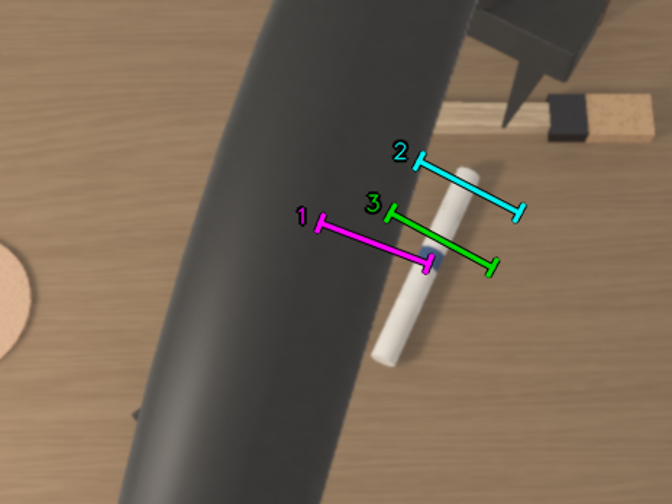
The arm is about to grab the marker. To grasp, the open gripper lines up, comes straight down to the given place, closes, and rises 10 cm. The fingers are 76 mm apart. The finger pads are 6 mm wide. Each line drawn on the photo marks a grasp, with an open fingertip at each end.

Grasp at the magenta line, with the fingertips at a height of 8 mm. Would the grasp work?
No
